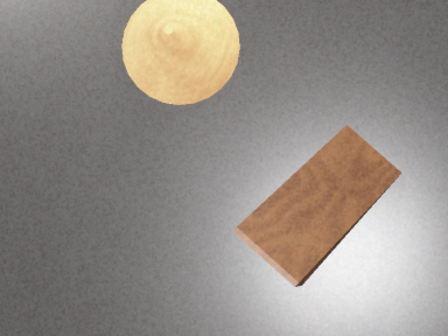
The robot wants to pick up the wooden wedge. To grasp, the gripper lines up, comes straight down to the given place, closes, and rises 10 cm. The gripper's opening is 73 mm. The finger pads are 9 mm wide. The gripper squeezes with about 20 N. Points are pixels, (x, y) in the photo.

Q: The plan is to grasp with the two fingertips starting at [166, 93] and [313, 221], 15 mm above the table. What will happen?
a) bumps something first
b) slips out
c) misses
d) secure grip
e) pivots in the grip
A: a
